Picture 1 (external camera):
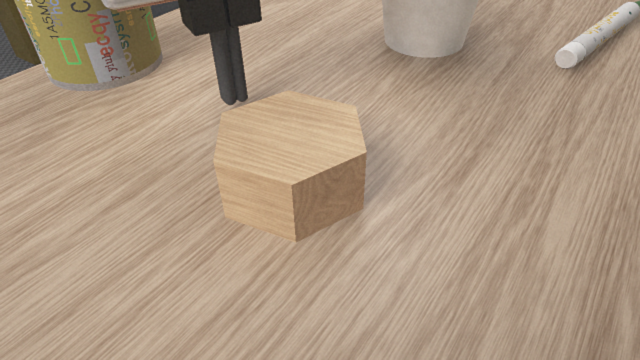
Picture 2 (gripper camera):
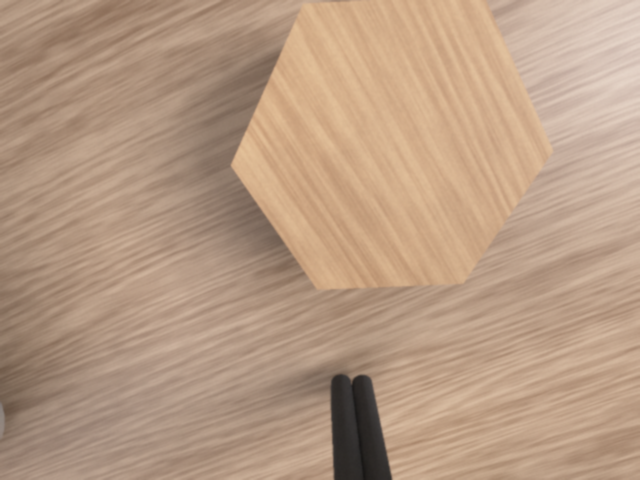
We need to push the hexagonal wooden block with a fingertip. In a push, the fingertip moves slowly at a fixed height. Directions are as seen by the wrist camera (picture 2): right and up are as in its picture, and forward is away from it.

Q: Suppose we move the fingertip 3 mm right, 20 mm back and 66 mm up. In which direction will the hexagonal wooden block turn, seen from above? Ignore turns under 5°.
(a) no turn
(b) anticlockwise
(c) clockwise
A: a

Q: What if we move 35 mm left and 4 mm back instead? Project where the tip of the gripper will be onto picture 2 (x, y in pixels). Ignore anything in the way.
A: (243, 392)
